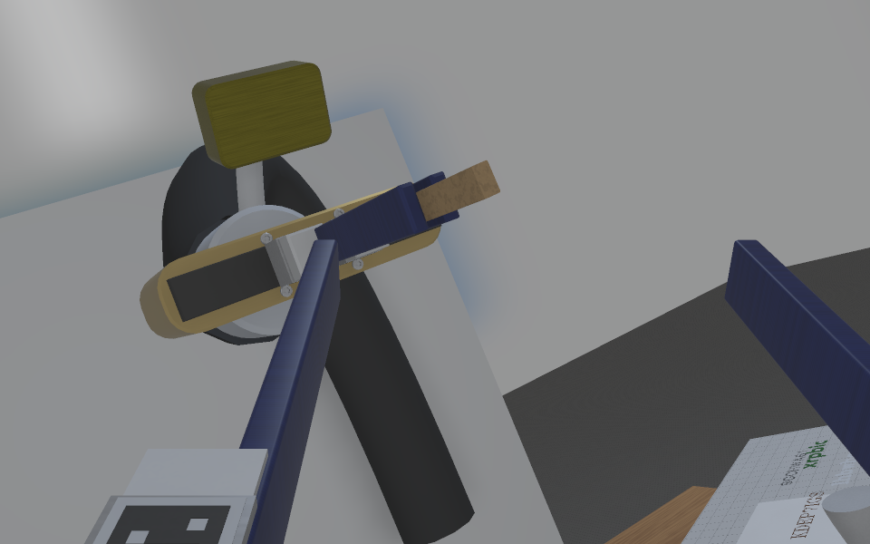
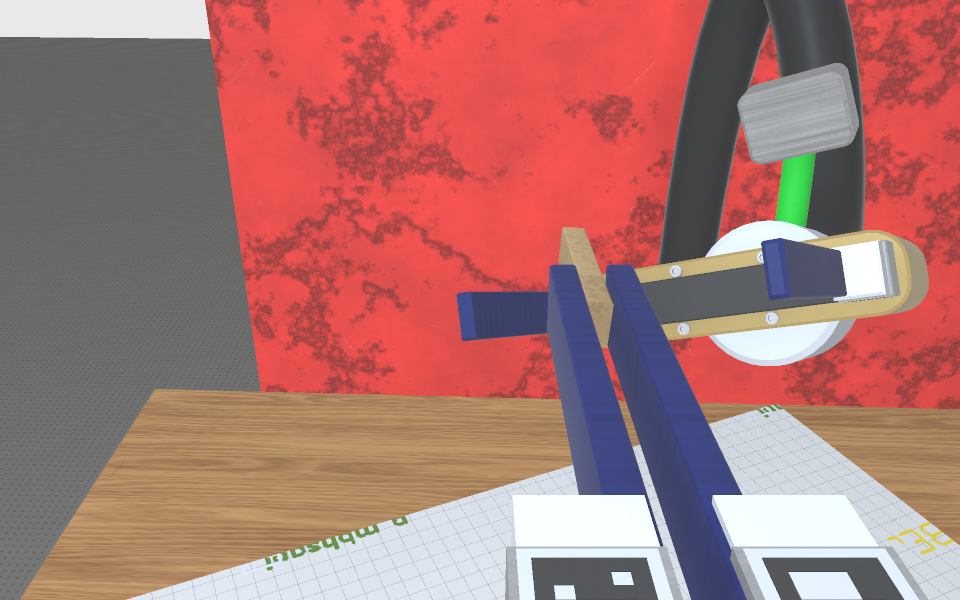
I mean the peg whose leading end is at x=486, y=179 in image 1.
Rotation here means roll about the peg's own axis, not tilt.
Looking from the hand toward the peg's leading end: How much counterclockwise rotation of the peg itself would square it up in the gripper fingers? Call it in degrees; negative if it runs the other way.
4

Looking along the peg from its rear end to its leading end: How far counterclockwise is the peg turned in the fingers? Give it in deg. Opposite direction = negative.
-4
